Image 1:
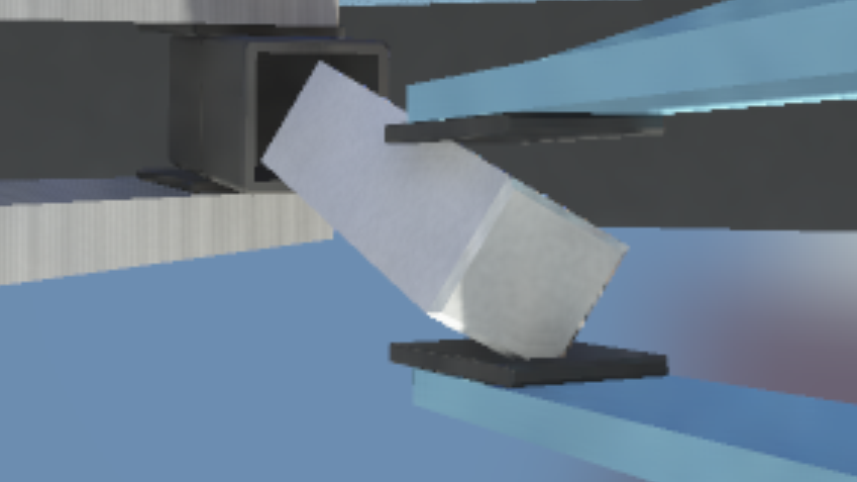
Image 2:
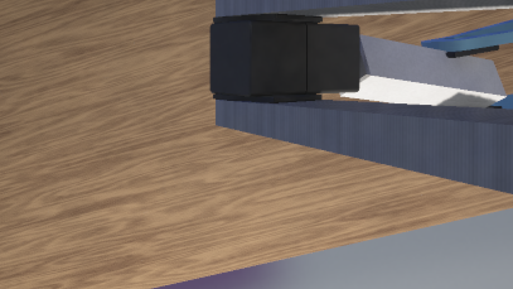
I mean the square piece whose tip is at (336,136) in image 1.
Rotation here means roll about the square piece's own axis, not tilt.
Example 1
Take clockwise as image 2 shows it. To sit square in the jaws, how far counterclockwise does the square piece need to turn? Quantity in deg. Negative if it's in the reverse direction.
-29

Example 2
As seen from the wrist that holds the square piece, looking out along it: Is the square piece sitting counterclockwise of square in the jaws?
No
